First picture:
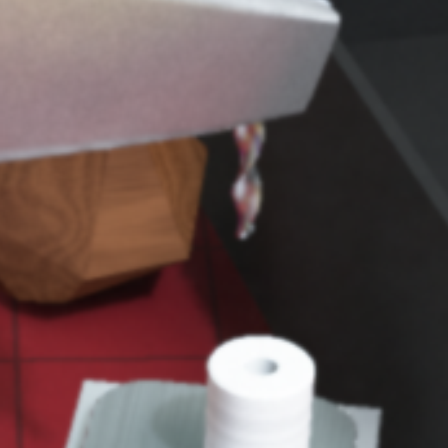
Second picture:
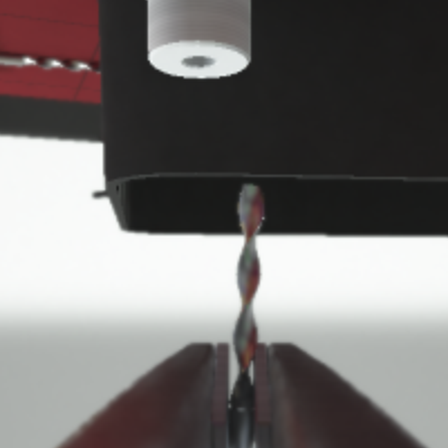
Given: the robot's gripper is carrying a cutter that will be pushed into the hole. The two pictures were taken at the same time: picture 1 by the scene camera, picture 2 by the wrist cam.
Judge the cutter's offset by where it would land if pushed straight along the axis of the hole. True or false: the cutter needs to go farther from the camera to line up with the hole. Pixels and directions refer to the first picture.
False
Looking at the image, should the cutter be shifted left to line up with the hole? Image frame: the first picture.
No
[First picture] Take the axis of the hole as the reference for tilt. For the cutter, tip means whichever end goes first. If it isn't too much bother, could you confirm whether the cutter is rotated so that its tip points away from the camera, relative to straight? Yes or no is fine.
Yes
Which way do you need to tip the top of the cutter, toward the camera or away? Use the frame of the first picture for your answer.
away
